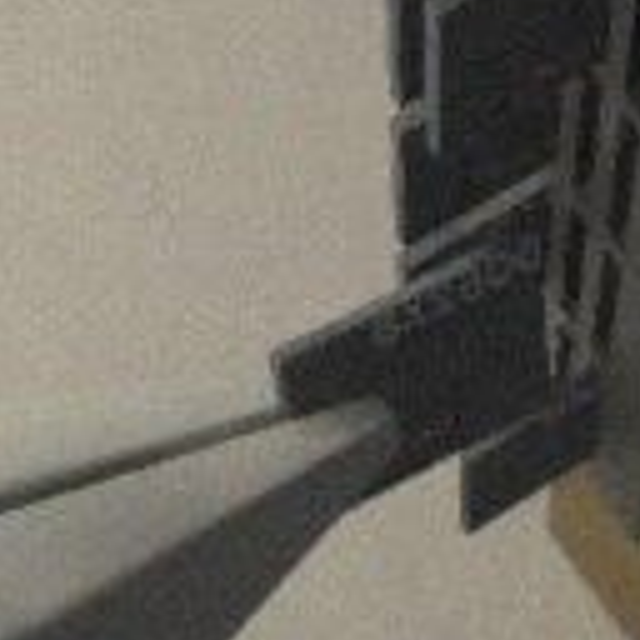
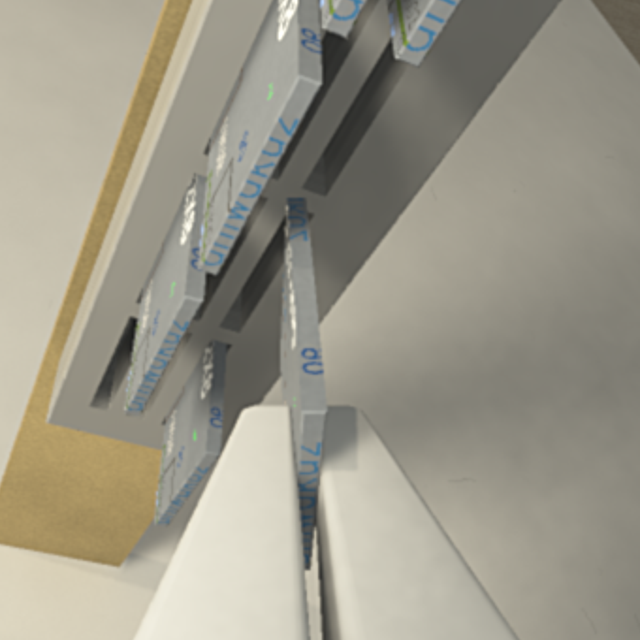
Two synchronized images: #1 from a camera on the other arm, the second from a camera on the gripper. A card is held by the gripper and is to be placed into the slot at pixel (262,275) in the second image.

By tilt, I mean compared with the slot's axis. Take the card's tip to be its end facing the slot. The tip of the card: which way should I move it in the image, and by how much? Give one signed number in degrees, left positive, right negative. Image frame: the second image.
-2°

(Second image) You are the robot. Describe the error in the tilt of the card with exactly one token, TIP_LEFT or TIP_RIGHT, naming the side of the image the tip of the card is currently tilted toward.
TIP_LEFT

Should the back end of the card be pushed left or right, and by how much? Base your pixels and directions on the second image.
Left, 2°

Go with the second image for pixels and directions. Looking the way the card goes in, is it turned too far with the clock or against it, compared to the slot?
Against it

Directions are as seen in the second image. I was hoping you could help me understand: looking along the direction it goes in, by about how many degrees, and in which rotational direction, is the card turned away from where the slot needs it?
22° counterclockwise

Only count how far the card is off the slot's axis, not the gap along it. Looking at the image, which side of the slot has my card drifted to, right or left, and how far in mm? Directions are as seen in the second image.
Right, 3.7 mm

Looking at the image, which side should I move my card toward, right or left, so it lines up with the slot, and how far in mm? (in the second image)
Left, 3.7 mm

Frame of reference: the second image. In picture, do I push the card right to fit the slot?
No

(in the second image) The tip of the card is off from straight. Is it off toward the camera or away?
away

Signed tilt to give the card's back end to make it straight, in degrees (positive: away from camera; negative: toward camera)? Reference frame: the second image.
+8°

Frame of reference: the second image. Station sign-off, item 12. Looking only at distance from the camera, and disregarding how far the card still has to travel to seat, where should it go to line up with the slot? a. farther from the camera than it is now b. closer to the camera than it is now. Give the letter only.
a

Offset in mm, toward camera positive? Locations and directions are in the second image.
8.4 mm

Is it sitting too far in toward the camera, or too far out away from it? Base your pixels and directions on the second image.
Too far in toward the camera
